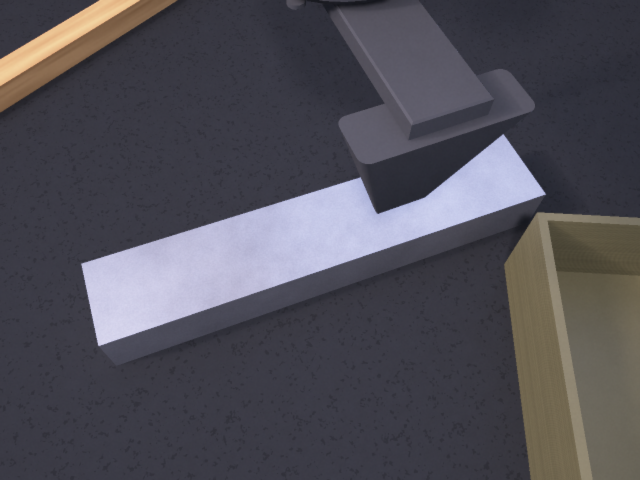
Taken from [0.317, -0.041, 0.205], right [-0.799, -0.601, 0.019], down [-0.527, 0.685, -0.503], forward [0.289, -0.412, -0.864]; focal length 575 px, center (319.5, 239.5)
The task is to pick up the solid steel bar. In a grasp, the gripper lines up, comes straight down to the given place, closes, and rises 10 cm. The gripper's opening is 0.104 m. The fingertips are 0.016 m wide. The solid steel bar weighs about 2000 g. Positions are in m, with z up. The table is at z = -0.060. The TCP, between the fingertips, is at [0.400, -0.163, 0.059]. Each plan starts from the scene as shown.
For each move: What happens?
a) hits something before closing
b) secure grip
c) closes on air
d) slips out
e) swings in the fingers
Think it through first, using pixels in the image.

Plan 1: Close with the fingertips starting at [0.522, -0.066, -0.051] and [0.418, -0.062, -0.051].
Open fingertips: [15, 246] and [157, 374]
Their height above the table: 0.009 m
Way in: clear.
The fingers overlap it by 0.018 m from their tips.
They meet a corner or a slope.
That's too steep for friction to hold.
Answer: d

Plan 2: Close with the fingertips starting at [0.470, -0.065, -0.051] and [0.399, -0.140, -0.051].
Open fingertips: [83, 305] and [299, 275]
Their height above the table: 0.009 m
Way in: a finger hits the solid steel bar at [305, 268].
Answer: a
